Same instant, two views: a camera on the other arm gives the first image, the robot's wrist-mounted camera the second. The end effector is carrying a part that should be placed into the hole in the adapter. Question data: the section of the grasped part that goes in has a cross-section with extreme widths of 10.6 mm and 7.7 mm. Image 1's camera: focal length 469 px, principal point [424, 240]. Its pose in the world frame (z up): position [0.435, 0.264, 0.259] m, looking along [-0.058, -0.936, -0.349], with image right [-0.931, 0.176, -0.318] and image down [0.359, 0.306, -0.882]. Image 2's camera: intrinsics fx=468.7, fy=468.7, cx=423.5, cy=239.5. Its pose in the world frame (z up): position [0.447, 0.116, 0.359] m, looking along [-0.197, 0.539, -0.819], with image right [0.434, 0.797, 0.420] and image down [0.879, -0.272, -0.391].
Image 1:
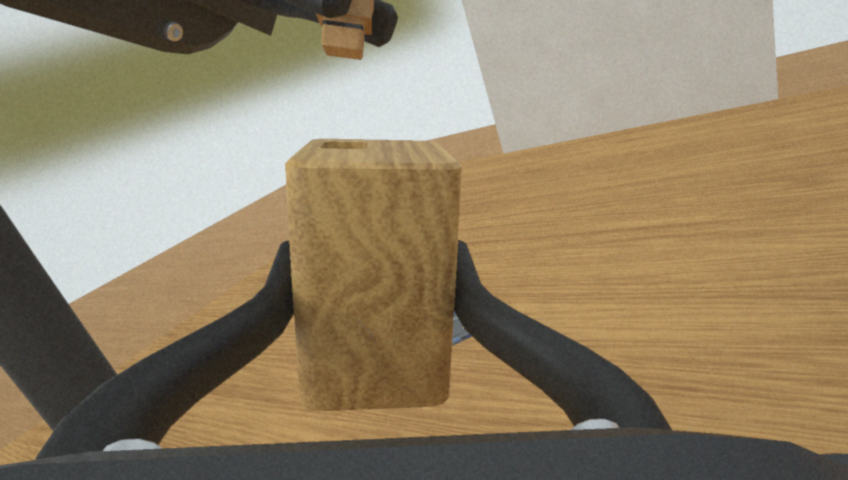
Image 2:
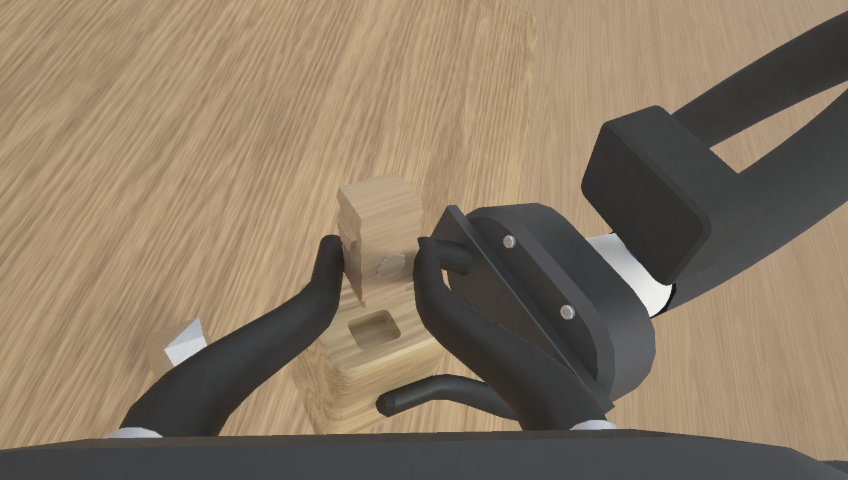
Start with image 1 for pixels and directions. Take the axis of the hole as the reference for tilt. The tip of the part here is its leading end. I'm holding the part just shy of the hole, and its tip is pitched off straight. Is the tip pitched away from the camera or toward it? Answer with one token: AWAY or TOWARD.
TOWARD
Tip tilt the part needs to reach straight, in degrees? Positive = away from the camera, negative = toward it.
+8°
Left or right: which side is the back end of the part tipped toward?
Right
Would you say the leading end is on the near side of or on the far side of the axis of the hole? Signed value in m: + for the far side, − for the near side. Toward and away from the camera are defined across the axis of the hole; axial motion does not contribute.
0.0026
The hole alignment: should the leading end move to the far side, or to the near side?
near side
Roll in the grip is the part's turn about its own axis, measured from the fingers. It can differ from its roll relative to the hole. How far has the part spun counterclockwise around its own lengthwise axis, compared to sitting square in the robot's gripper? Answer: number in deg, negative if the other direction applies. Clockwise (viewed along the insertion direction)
27
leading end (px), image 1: [342, 52]
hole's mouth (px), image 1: [344, 145]
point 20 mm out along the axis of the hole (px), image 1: [342, 41]
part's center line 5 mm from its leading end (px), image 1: [344, 26]
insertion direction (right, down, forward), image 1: [-0.03, 0.95, 0.31]
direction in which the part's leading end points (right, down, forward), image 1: [-0.10, 0.98, 0.17]
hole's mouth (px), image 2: [374, 329]
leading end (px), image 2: [377, 289]
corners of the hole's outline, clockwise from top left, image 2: [345, 321], [387, 308], [403, 336], [360, 352]
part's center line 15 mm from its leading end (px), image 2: [378, 243]
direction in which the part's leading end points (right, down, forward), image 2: [-0.08, 0.70, 0.71]
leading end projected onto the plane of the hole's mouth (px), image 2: [365, 332]
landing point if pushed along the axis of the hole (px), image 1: [344, 143]
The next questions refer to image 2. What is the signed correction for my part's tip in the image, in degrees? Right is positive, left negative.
-9°
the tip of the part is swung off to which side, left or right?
right
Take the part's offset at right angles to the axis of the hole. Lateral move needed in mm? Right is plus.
1.9 mm
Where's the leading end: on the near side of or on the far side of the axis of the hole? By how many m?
0.0018 m to the near side
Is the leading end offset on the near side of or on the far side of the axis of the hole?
near side
